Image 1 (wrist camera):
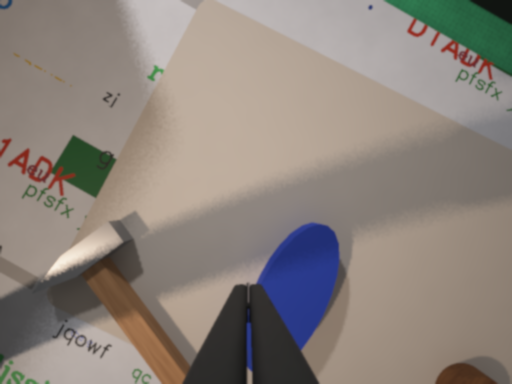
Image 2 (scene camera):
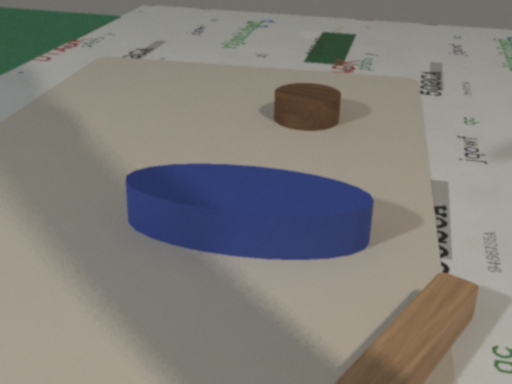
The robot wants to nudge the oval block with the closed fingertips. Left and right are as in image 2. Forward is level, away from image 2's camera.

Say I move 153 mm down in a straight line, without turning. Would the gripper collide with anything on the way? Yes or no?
No
